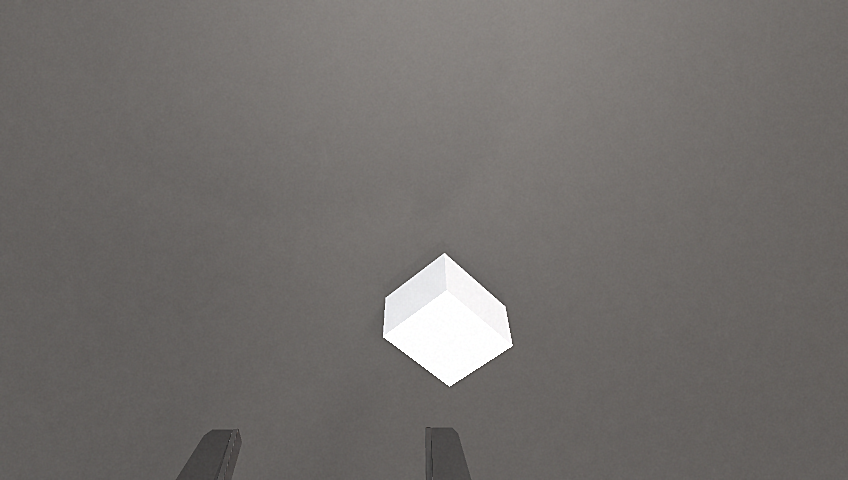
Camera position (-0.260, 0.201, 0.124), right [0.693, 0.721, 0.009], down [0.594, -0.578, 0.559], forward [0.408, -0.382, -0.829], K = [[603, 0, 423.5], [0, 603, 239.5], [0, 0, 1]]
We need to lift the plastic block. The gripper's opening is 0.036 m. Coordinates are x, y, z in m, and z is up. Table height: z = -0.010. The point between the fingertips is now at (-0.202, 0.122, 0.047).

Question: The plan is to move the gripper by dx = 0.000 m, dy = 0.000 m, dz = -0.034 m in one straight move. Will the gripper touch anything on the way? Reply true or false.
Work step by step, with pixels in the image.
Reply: Path of the gripper's tip: (333, 434) to (349, 318)
Height above the table: 0.057 m to 0.024 m
Nothing is in the way.
Answer: false
